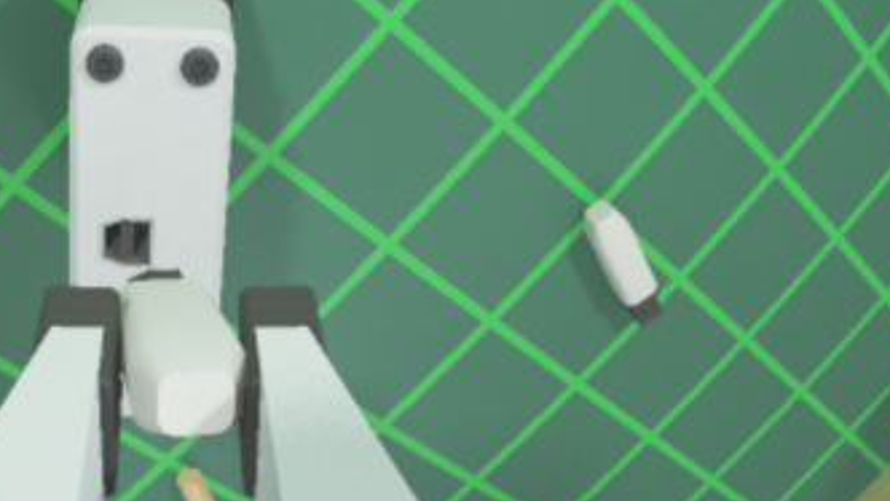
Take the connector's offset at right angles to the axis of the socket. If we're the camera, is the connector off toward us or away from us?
toward us
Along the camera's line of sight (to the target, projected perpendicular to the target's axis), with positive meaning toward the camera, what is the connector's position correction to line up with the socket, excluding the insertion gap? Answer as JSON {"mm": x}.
{"mm": -9.0}
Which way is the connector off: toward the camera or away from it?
Toward the camera, 9.0 mm.
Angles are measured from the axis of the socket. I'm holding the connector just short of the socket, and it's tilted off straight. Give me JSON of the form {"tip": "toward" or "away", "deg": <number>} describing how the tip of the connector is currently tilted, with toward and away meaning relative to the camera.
{"tip": "away", "deg": 19}
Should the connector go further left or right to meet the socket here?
left
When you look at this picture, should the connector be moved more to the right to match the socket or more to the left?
left
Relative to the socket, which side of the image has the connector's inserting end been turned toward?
Left
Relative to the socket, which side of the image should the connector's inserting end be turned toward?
Right
